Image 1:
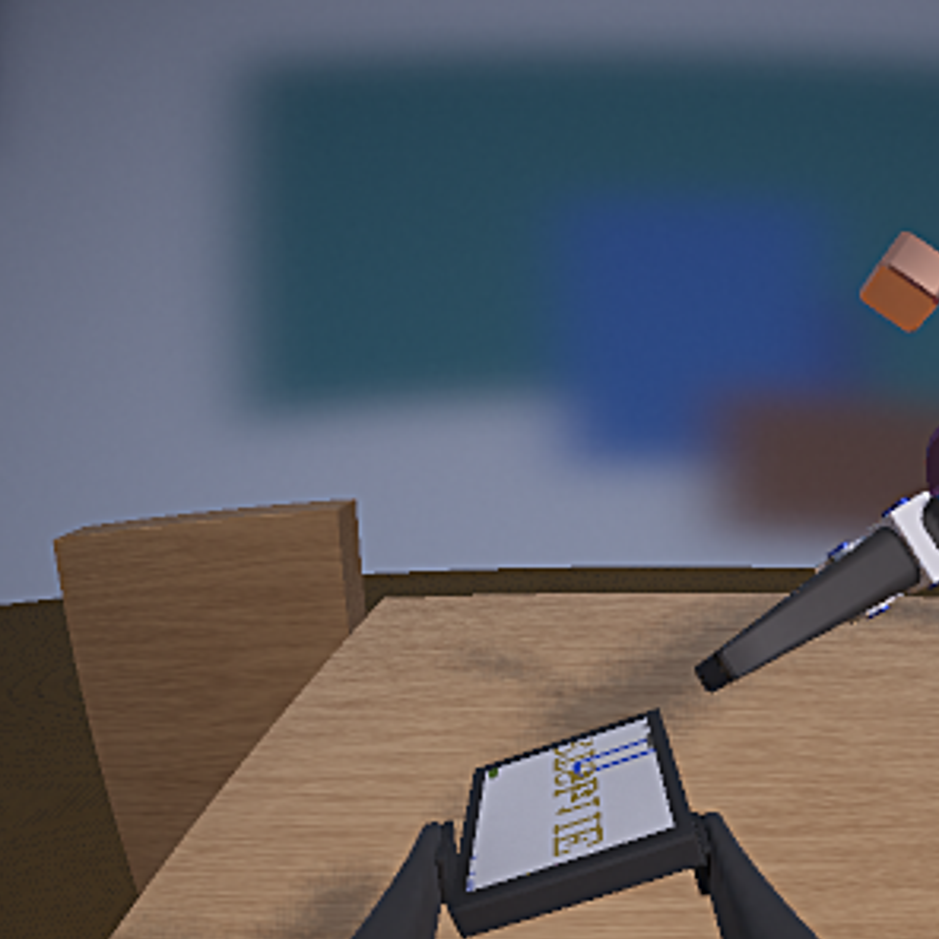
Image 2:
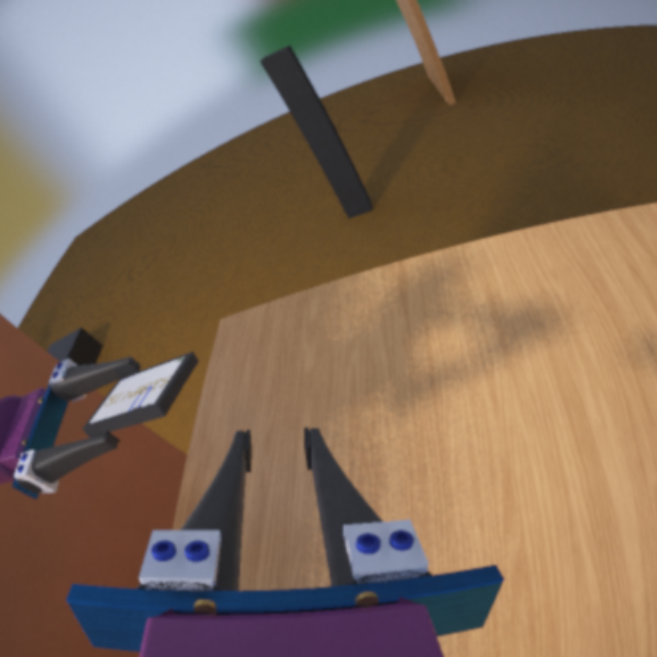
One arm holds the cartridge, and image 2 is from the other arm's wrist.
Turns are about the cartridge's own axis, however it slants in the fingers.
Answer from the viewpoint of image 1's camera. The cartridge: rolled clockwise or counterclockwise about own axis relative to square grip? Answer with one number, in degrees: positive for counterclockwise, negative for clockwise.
17.9
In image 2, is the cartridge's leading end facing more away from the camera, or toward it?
Toward
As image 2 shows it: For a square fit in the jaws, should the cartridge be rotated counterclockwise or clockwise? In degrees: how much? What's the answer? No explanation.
Counterclockwise, 17.9 degrees
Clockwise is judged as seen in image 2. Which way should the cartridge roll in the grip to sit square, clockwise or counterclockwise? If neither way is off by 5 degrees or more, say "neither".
Counterclockwise
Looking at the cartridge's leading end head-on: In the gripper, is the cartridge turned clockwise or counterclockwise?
Clockwise
